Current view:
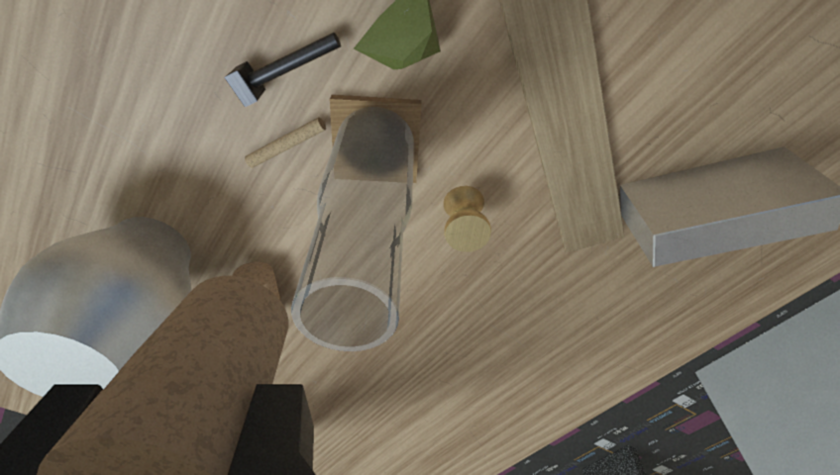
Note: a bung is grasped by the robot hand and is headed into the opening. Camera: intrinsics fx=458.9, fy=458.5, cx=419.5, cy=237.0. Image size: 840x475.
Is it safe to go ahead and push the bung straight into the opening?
Not yet. Tilt the bung's rear end 3° right and 8° to the far side, pivoting on its tip. Move the bung 28.2 mm right and 15.4 mm to the far side. Then push it straight in.
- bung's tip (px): x=237, y=317
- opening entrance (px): x=345, y=317
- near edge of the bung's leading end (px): x=246, y=278
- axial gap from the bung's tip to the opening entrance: 22.1 mm
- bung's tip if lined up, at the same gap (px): x=335, y=376
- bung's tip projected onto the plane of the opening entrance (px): x=262, y=260
